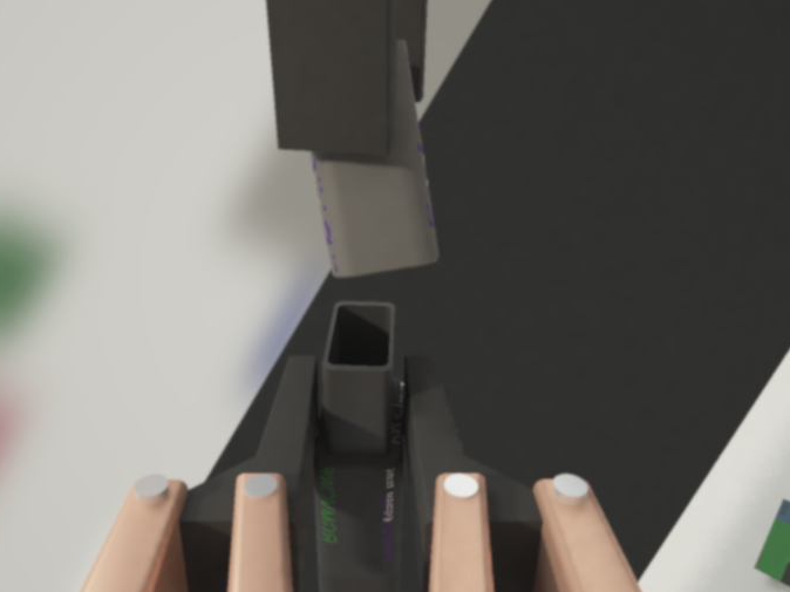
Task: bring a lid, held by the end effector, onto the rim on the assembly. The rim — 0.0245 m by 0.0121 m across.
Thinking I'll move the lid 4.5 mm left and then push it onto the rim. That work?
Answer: No. Swing the lid's tail end 10° right and 15° to the near side, pivoting on its leading end. Twist it 2° clockwise, as seen from its tail end. Then make that move, and push it straight on.

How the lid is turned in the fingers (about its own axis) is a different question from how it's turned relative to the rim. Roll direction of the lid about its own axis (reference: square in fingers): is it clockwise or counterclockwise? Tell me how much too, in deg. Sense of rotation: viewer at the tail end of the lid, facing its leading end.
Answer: counterclockwise, 12°

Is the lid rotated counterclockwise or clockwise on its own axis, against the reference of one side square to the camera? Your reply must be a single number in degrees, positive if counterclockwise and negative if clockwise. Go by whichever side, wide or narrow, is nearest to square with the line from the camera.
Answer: -2

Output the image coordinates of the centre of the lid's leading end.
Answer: (386, 256)

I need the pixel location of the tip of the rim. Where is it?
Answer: (361, 333)

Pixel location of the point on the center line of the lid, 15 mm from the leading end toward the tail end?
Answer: (371, 171)

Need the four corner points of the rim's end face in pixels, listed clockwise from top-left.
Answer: (335, 301), (395, 302), (392, 371), (321, 369)

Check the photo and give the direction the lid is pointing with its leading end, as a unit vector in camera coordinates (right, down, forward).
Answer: [0.17, 0.97, 0.18]

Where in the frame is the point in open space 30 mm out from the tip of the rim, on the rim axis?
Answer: (360, 178)

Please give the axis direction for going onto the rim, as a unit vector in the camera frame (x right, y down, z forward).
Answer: [0.00, 0.90, 0.44]

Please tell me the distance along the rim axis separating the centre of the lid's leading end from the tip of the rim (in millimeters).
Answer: 15.9 mm

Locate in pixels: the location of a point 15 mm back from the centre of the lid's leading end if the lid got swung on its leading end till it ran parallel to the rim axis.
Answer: (387, 173)

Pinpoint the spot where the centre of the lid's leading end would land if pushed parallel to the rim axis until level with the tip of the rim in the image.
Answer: (385, 334)
